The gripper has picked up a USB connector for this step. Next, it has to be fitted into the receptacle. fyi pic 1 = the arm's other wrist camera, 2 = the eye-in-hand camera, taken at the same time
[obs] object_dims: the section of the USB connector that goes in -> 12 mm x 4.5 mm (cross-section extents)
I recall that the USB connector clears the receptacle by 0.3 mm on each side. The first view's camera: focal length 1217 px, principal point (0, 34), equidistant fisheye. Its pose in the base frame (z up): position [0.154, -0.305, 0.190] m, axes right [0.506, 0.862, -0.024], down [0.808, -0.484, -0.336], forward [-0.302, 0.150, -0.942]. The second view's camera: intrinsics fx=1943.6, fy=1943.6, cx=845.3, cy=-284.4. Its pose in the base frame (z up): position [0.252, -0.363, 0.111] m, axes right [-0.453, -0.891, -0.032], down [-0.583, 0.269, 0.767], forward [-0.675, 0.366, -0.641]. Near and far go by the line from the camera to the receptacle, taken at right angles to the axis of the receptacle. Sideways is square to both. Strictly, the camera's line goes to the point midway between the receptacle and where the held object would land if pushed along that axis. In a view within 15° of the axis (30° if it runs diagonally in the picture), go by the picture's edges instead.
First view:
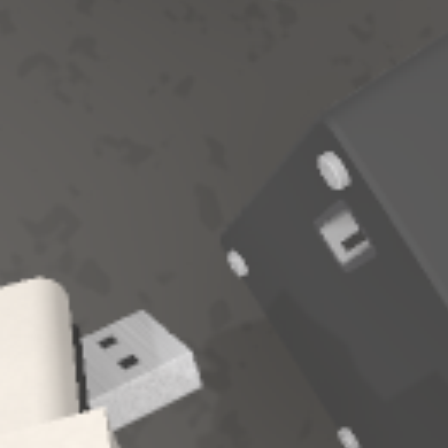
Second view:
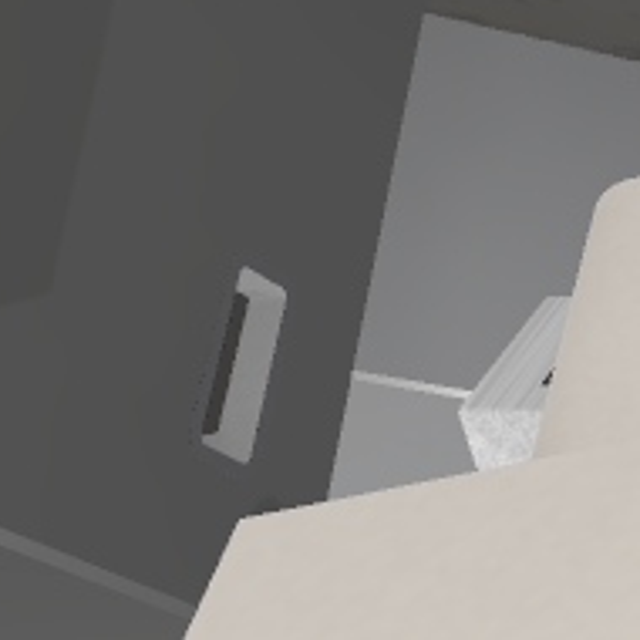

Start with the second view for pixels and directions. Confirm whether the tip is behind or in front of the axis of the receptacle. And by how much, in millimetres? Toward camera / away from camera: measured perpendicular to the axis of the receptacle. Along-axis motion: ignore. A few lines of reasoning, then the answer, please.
The second view: tip at (511, 379), receptacle at (245, 363)
The first view: tip at (172, 346), receptacle at (344, 237)
Let g be the gap along the axis, d the offset away from the second view's camera, and s the offset downward in the second view
s ≈ 4.1 mm
In the second view it looks 16.0 mm out along the axis: 0.75 g + 0.67 d - 0.01 s = 16.0
In the first view it looks -0.1 mm across the axis (down is positive): -0.89 d - 0.45 s = -0.1
Solving: g = 23.1 mm, d = -2.0 mm
Answer: 2.0 mm in front
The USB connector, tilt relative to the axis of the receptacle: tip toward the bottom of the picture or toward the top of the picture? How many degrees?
8 degrees up
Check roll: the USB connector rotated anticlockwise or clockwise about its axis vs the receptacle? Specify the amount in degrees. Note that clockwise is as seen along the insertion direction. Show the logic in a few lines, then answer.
Across its tip, its midline runs from (501, 349) to (521, 409)
Matched to the receptacle, that would run from (493, 367) to (528, 392)
So it's rolled about 34° clockwise
Answer: 34 degrees clockwise
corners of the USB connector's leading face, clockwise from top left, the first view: (142, 307), (193, 350), (204, 386), (153, 342)
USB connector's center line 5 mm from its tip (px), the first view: (129, 367)
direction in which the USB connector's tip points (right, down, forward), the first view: [0.90, -0.37, 0.24]
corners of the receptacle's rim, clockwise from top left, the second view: (242, 264), (287, 291), (248, 466), (198, 441)
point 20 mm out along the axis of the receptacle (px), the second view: (480, 319)
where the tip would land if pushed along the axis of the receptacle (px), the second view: (230, 428)
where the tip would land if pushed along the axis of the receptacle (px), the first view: (354, 229)
